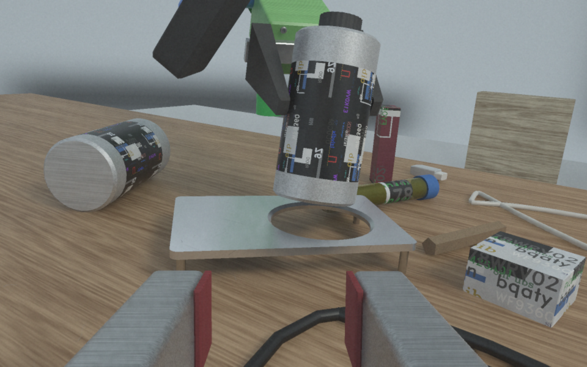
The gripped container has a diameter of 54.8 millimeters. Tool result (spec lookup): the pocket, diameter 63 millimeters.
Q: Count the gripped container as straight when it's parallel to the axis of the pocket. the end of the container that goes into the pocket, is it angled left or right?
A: left

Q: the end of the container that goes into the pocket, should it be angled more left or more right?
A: right

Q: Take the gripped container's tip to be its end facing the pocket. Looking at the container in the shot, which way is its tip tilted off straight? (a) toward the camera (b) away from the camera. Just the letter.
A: a

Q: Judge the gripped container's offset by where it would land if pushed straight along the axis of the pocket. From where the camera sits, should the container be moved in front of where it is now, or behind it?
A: in front

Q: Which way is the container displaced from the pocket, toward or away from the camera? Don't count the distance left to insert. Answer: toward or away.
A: away

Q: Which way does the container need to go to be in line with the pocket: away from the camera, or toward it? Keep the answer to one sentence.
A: It needs to go toward the camera.

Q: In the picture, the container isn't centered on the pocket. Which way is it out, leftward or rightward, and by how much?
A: Leftward, 5.6 mm

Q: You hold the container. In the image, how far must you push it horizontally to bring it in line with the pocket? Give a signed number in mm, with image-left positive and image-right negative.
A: -5.6 mm

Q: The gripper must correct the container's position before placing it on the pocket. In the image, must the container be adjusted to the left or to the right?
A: To the right
